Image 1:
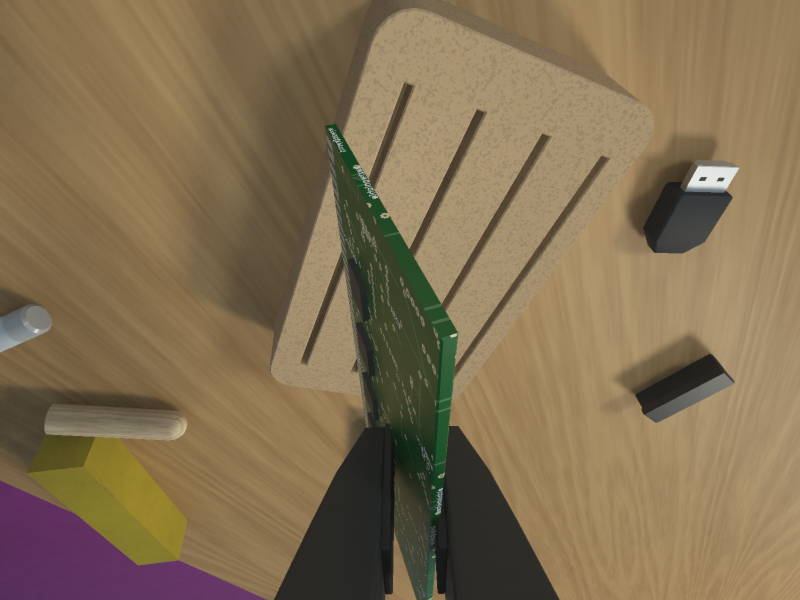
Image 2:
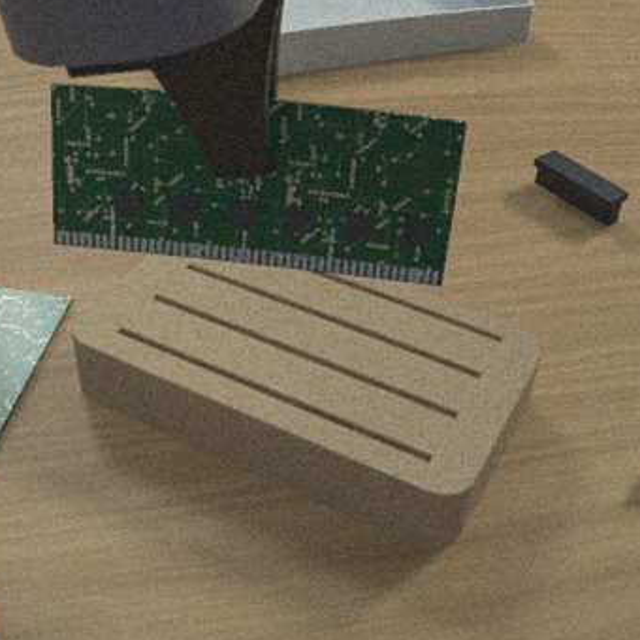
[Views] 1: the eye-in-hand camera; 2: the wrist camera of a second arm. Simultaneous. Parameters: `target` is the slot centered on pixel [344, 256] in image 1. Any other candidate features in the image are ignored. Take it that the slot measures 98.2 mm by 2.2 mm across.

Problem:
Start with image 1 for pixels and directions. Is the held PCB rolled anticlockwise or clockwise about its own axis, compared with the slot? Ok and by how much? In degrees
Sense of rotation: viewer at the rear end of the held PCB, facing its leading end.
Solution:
anticlockwise, 22.8°
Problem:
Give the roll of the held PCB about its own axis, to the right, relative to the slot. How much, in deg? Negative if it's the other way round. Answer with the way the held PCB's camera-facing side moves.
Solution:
-22.8
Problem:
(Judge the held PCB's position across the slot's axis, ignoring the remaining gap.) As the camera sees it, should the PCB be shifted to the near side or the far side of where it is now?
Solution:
the far side
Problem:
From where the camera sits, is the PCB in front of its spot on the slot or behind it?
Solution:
in front
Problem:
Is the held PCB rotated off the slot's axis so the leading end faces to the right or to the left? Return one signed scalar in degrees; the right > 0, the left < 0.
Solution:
-13.4
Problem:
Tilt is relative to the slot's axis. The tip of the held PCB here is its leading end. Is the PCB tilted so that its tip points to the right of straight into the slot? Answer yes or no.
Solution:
no
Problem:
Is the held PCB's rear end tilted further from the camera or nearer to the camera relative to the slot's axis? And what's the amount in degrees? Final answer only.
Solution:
further, 0.6°
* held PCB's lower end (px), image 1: (358, 347)
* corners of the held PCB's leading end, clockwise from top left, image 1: (326, 142), (337, 140), (375, 452), (369, 454)
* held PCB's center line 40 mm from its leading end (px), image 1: (429, 535)
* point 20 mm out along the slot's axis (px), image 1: (345, 304)
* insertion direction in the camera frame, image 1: [-0.10, -0.68, 0.73]
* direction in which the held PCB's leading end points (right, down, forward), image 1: [-0.33, -0.66, 0.68]
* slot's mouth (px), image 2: (265, 390)
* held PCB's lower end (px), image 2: (244, 262)
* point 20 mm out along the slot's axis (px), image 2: (266, 334)
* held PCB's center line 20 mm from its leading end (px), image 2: (249, 186)
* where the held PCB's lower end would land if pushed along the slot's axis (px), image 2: (244, 380)
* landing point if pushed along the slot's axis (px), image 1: (352, 237)
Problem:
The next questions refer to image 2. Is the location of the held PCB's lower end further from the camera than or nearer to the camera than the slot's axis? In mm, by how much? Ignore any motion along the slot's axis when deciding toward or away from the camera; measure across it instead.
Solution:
further, 3.8 mm
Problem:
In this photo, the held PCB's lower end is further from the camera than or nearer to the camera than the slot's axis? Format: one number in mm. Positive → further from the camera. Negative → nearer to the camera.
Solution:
3.8
